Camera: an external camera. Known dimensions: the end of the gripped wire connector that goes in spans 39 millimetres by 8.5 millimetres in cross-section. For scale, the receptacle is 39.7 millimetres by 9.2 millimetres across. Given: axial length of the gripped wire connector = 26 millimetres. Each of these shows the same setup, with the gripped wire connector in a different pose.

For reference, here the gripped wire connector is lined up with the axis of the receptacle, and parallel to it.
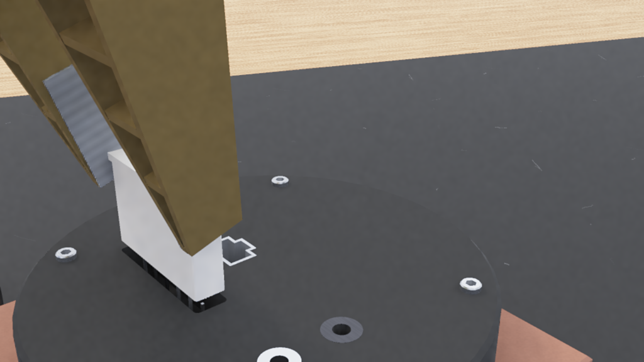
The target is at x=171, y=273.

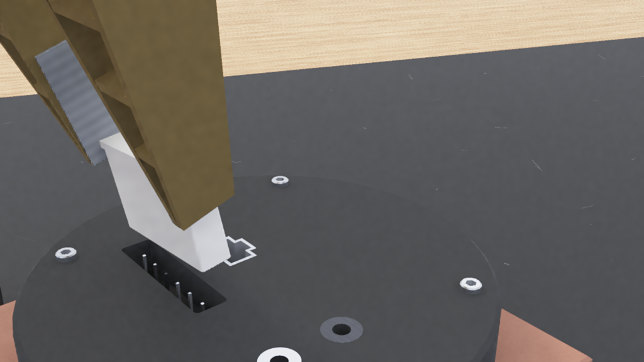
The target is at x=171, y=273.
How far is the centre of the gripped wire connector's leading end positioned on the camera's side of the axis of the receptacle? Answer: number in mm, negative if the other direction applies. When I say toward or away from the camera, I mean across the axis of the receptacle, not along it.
-1.3
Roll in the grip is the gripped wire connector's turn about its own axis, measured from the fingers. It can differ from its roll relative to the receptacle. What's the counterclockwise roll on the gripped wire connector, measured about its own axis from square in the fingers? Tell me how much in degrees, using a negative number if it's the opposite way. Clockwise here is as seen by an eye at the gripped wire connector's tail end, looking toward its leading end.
0
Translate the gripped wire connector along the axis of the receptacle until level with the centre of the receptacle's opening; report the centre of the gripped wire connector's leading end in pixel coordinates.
x=179, y=269

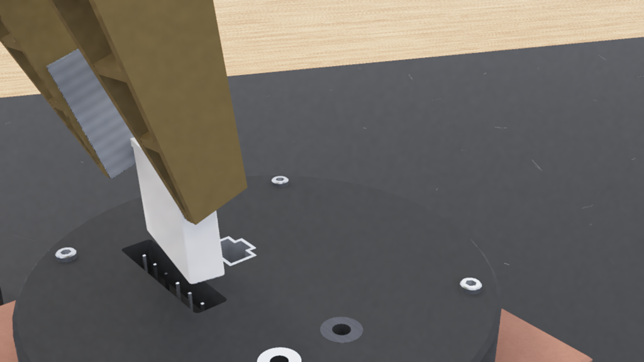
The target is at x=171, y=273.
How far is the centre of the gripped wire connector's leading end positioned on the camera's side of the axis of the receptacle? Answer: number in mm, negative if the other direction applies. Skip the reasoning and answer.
4.8
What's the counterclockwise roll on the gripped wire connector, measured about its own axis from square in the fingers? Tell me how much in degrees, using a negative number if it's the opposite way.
-11
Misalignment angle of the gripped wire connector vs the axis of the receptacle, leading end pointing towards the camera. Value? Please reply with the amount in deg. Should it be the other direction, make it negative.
6
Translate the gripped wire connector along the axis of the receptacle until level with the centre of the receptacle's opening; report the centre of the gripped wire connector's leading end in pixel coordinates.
x=185, y=281

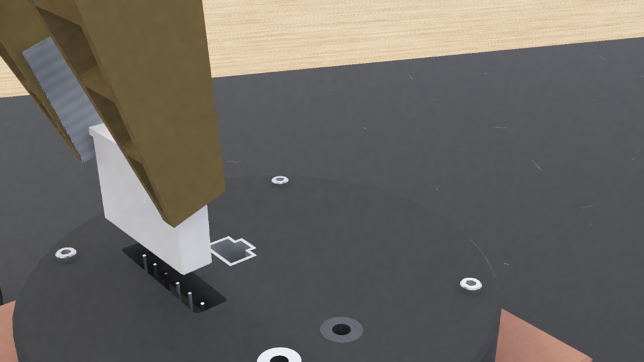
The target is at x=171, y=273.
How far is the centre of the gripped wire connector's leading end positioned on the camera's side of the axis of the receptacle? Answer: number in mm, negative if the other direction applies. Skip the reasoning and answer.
-0.9
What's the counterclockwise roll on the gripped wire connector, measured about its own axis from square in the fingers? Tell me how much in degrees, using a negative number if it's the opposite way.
2
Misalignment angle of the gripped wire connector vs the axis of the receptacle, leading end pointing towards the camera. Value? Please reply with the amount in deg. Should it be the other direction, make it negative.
0
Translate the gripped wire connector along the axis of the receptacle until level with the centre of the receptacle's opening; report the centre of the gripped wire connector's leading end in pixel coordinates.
x=159, y=273

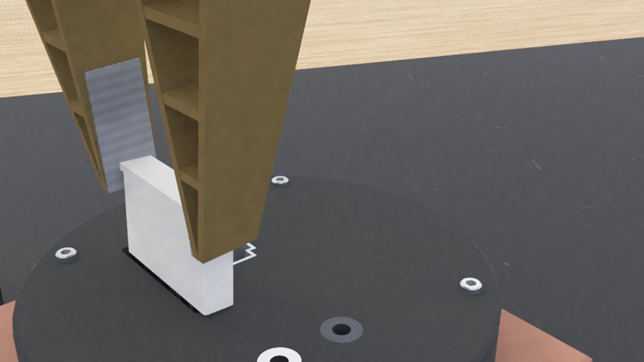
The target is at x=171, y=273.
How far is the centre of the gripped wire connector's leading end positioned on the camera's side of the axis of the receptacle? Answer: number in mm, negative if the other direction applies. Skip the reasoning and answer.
2.8
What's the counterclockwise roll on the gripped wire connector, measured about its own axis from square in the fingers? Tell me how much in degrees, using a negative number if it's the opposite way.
0
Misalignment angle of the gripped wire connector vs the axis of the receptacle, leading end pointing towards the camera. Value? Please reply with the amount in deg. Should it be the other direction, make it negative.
1
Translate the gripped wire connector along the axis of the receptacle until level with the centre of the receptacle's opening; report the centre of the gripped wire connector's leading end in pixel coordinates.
x=178, y=278

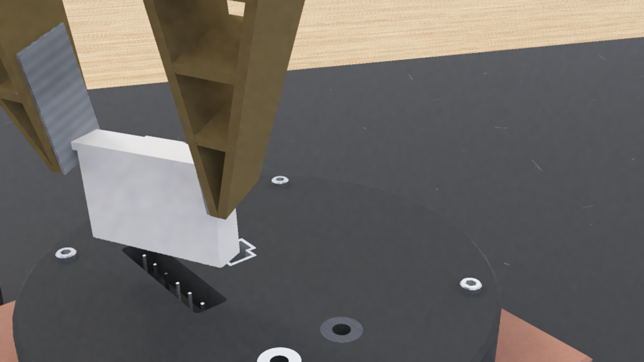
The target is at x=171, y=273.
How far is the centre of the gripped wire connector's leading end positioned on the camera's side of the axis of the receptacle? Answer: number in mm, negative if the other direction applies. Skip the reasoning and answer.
6.5
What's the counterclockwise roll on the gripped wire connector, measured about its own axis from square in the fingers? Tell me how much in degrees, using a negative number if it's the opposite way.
0
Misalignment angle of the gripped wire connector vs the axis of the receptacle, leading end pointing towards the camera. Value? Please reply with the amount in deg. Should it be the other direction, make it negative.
1
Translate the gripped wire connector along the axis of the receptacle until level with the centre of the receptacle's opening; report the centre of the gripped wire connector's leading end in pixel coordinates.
x=168, y=287

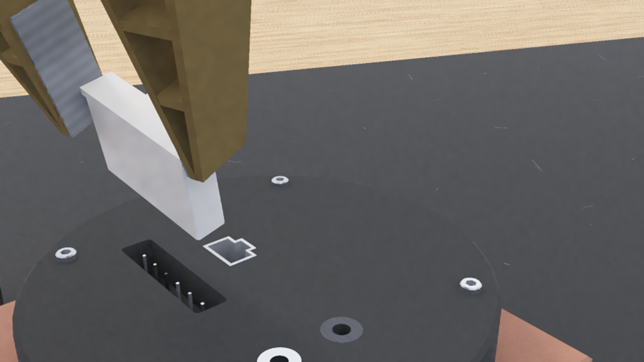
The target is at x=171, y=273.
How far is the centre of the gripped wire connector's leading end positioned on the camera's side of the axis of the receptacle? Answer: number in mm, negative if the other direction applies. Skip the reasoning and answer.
-3.3
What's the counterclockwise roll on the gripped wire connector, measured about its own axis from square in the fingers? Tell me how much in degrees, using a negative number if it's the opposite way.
-10
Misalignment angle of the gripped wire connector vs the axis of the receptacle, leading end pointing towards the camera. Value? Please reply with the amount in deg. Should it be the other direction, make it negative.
-16
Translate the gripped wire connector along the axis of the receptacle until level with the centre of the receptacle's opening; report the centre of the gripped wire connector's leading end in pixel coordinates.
x=170, y=266

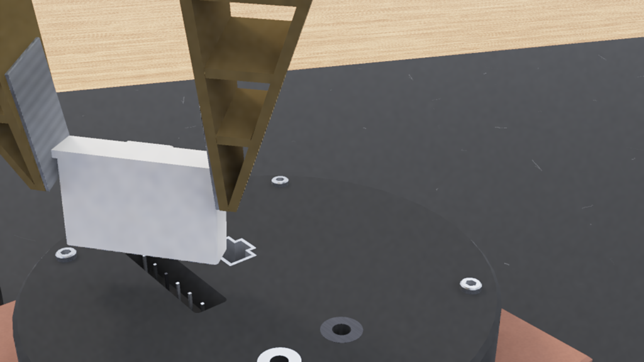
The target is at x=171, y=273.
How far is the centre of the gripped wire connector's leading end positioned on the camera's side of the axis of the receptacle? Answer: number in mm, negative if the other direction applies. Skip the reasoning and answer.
3.0
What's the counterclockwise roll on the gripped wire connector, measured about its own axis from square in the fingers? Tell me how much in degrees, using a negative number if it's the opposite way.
0
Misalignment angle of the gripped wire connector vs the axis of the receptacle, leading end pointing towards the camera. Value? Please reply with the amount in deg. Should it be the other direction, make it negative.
-1
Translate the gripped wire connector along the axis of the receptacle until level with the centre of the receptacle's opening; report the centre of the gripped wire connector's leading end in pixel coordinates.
x=150, y=282
